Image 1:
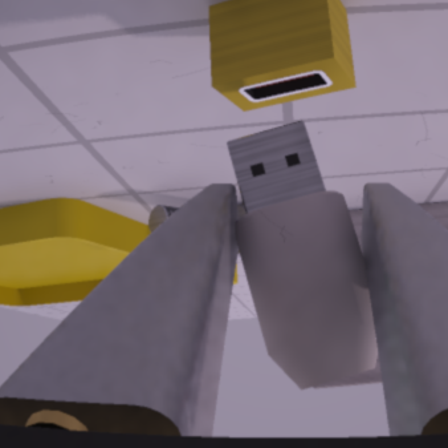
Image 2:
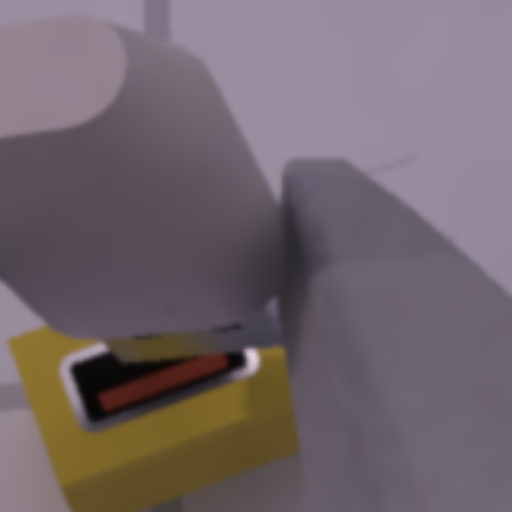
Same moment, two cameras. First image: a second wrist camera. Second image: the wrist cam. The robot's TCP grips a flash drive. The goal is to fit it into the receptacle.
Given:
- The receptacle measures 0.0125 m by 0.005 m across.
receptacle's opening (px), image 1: (285, 86)
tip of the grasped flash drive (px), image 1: (265, 135)
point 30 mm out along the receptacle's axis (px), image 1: (301, 280)
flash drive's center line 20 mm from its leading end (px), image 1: (303, 260)
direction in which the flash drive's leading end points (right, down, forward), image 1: [-0.28, -0.93, 0.24]
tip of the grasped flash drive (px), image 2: (204, 324)
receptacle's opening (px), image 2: (158, 365)
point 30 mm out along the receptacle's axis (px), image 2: (126, 187)
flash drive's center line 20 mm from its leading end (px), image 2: (122, 215)
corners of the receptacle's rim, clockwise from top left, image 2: (67, 365), (226, 306), (251, 365), (89, 425)
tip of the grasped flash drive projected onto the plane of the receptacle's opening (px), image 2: (208, 361)
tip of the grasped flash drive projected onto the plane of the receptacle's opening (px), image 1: (262, 88)
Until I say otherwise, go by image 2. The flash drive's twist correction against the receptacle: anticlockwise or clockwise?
The twist correction is anticlockwise.
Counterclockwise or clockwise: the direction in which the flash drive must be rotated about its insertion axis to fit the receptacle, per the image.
counterclockwise
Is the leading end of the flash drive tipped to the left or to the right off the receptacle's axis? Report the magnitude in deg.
right, 12°
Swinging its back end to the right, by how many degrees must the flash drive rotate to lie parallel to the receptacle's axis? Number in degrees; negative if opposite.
12
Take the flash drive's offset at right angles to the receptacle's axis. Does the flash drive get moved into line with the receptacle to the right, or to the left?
left
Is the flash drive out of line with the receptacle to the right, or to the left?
right
